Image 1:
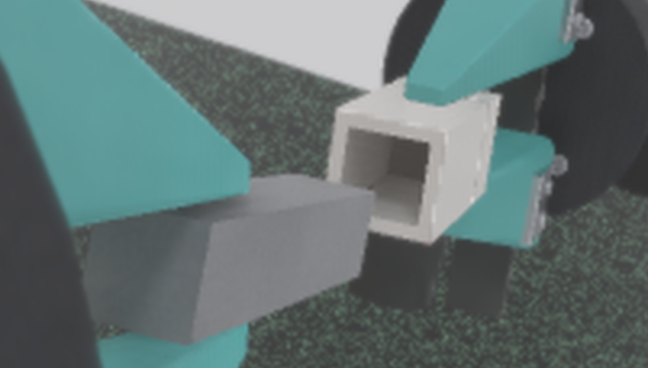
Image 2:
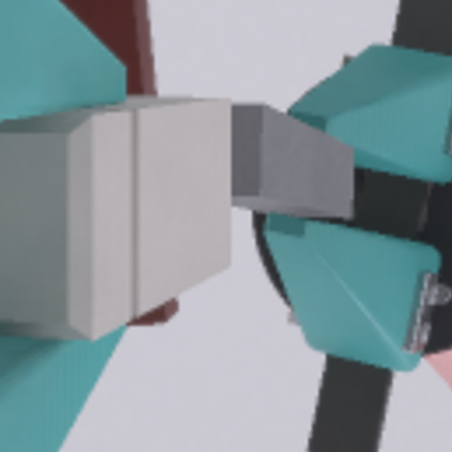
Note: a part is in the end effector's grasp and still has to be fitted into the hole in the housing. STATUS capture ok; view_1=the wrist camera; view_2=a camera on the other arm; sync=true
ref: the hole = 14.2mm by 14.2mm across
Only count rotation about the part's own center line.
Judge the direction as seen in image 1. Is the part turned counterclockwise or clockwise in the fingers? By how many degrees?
11 degrees clockwise
